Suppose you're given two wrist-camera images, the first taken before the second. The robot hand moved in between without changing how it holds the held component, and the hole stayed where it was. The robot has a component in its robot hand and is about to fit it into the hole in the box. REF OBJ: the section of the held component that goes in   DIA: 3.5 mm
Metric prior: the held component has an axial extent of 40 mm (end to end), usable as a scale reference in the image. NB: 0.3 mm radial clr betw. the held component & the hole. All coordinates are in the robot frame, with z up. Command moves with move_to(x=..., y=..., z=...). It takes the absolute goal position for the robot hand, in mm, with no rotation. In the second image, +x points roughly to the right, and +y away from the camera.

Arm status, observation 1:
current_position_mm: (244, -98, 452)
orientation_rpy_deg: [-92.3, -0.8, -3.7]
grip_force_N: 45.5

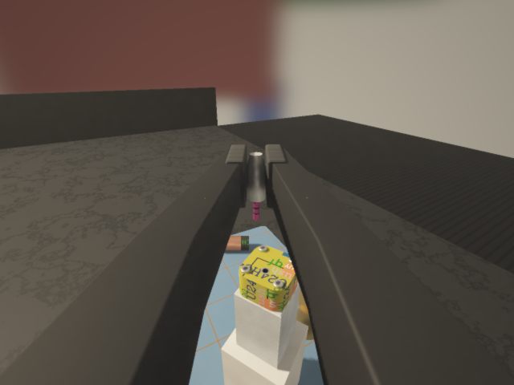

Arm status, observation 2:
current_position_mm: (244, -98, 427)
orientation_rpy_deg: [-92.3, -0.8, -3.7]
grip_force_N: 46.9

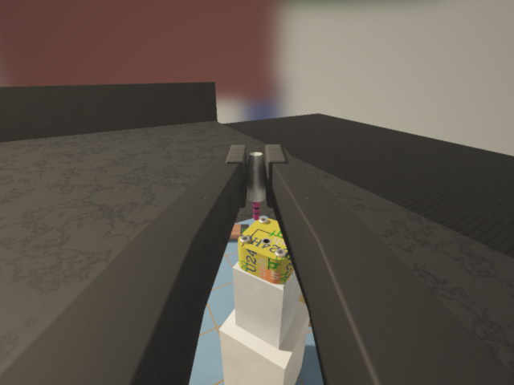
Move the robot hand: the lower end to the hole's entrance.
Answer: move_to(x=250, y=-98, z=411)
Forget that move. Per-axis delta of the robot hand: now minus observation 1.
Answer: (0, 0, -25)
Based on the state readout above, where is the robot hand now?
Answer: (244, -98, 427)
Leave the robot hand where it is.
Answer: move_to(x=244, y=-98, z=427)
